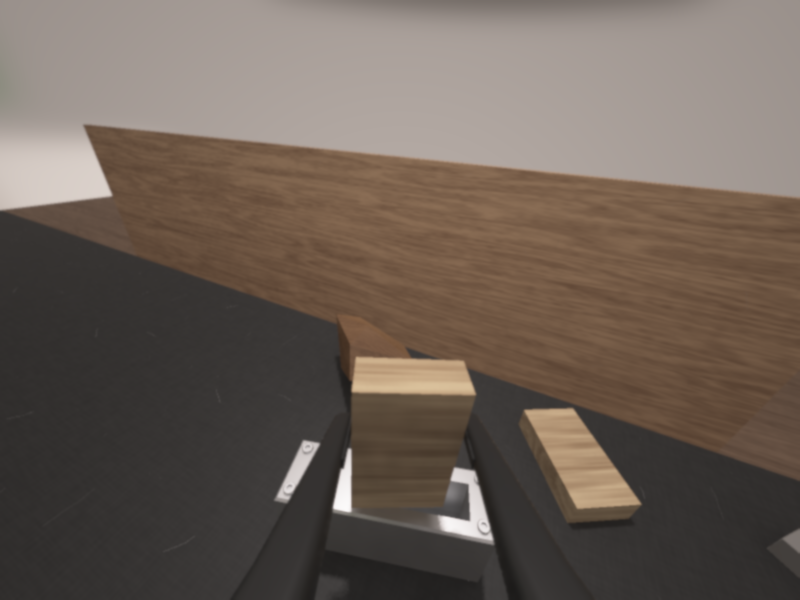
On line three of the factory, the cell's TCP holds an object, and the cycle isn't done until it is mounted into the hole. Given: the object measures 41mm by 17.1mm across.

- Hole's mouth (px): x=428, y=494
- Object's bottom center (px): x=396, y=487
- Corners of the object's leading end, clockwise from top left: x=353, y=469, x=436, y=469, x=442, y=507, x=350, y=508
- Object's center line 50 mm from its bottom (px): x=407, y=413
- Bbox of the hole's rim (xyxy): [384, 469, 470, 521]
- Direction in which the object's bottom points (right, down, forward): [-0.09, 0.87, 0.48]
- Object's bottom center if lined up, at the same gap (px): x=431, y=479
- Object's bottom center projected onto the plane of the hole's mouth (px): x=394, y=502
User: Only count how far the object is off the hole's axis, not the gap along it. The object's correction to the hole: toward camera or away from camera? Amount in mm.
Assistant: Away from camera, 7.5 mm.
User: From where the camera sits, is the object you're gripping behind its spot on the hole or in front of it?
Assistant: In front
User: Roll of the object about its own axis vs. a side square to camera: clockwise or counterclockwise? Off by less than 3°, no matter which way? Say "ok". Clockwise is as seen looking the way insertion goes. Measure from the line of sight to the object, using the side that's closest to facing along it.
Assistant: Counterclockwise
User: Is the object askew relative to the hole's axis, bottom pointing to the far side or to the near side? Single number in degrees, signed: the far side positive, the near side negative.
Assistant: -2
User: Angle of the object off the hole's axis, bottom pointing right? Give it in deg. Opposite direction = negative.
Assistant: -1
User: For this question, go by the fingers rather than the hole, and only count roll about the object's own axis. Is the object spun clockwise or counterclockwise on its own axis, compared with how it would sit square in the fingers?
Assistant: Counterclockwise
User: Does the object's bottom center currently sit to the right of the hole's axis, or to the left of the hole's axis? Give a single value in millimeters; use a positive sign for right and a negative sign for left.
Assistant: -15.6
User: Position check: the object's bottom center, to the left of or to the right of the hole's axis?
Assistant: Left
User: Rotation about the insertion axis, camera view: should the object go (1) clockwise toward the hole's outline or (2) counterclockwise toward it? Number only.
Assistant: 1
